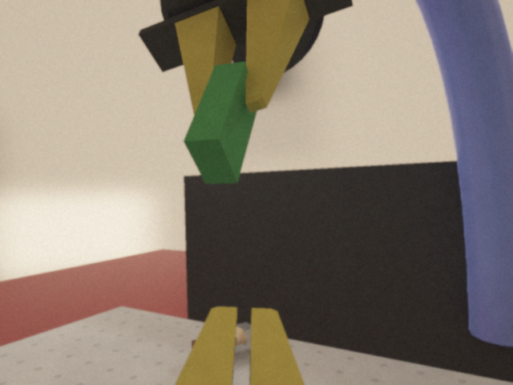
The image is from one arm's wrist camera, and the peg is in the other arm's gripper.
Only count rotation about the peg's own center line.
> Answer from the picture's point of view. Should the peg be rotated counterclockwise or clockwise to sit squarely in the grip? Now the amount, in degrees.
counterclockwise, 7°
